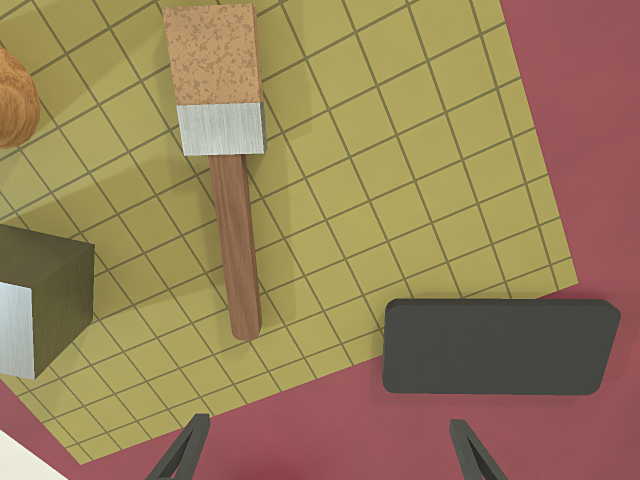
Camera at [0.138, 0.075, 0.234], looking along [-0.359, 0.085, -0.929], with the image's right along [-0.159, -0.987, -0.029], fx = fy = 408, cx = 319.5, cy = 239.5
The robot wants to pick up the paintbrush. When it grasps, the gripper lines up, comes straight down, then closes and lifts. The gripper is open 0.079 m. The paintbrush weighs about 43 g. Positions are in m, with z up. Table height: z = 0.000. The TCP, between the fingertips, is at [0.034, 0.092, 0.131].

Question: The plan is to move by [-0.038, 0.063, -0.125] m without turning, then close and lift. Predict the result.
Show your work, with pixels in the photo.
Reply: Open fingertips: [185, 326] and [304, 328]
Their height above the table: 0.006 m
Way in: clear.
The fingers overlap it by 0.006 m from their tips.
Width at the pads: 0.017 m
Once gripped, the pads press on it head-on.
Weight: about 43 g
Center of mass: [228, 162], 0.109 m horizontally from the middle of where it's gripped
The pads can hold that.
Answer: It's held firmly, and lifts cleanly.
